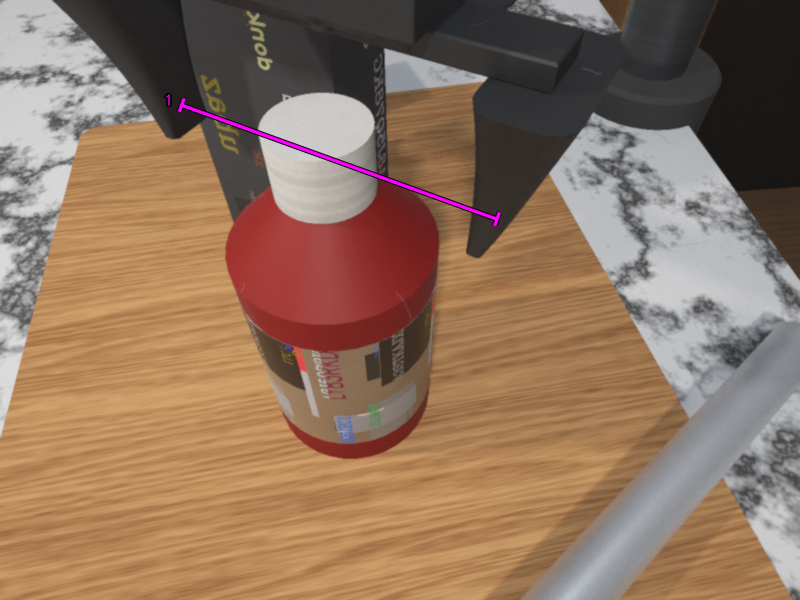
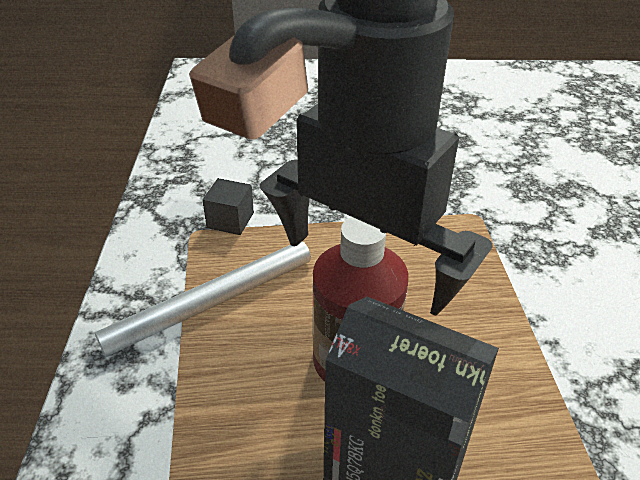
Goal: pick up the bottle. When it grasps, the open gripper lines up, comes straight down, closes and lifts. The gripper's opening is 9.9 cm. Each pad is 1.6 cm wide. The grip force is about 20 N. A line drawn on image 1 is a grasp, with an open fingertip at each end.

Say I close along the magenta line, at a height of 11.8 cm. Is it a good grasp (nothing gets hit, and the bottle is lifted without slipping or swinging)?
Yes.
